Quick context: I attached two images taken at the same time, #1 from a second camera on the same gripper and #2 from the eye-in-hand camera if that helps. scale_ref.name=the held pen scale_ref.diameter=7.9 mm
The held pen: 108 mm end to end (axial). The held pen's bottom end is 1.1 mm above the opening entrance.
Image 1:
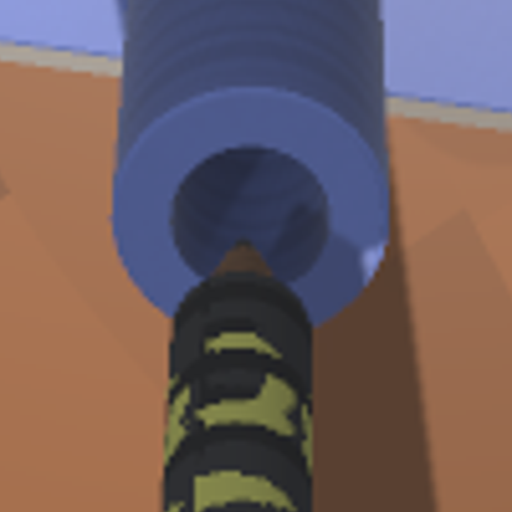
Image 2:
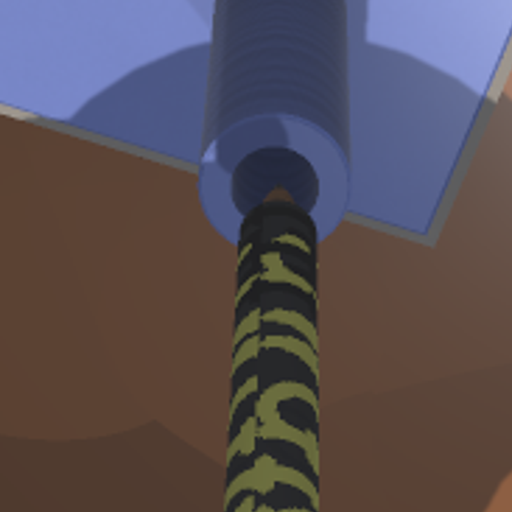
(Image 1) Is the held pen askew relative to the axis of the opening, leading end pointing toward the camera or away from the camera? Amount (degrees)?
0.0°
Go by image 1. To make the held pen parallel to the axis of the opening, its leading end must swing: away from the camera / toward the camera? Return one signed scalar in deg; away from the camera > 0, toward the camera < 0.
0.0
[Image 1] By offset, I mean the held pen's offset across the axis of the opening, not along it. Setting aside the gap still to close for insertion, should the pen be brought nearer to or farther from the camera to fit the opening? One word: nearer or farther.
nearer
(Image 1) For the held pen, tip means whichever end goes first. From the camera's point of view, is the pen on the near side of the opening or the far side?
The far side.
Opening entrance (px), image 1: x=250, y=220
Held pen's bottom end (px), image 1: x=243, y=243
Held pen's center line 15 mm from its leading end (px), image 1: x=240, y=380
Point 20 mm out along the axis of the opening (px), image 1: x=246, y=404
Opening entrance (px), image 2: x=274, y=188
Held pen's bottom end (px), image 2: x=279, y=187
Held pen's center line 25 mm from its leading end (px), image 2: x=276, y=314
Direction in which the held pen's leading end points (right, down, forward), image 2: [0.02, -0.70, 0.72]
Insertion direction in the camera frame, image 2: [0.02, -0.70, 0.72]
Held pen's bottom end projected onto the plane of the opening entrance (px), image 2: x=279, y=181
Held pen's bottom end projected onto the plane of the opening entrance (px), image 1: x=244, y=233
